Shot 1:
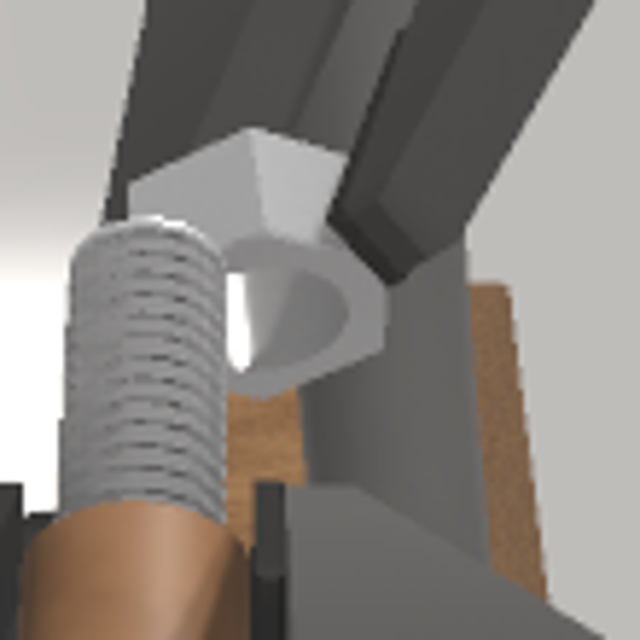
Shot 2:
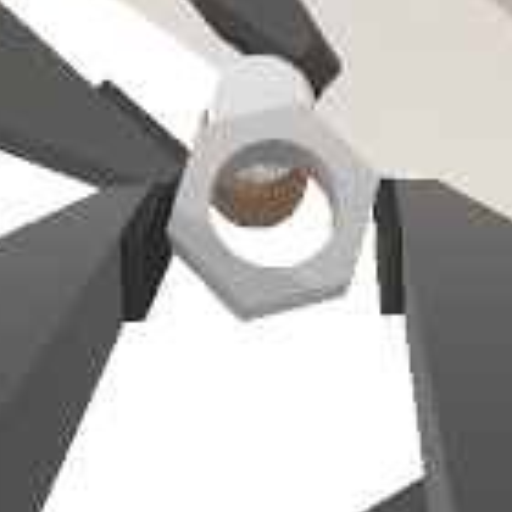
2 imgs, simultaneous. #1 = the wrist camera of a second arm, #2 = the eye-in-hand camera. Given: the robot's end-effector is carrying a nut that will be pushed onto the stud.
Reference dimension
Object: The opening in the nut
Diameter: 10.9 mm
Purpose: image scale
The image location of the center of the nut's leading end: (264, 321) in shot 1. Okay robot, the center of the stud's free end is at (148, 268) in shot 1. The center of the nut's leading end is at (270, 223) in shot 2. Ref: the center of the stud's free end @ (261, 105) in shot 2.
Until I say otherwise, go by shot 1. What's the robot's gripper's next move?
Swing the nut's tail end 7° right and 4° farther from the camera, pivoting on its leading end. Shift the nut 7.3 mm left and 8.4 mm closer to the camera. Then push it straight on.
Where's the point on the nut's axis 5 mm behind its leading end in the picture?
(255, 260)
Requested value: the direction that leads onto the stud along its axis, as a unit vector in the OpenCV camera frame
[0.00, 0.77, -0.63]
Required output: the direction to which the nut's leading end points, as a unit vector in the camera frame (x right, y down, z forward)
[0.11, 0.82, -0.57]
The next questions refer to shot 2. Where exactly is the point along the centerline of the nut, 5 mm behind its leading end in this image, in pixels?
(273, 211)
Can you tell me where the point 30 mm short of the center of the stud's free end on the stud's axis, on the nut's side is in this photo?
(264, 45)
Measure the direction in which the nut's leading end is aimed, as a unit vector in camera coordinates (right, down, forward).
[-0.11, 0.27, 0.96]
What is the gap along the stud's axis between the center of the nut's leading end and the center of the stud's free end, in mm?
3.2 mm
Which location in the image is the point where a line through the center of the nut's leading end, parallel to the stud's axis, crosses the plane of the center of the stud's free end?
(270, 226)
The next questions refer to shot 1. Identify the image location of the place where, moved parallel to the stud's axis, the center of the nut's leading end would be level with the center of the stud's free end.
(264, 359)
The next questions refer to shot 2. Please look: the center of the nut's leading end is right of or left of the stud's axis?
right
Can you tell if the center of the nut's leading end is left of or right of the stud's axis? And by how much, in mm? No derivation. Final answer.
right, 0.9 mm
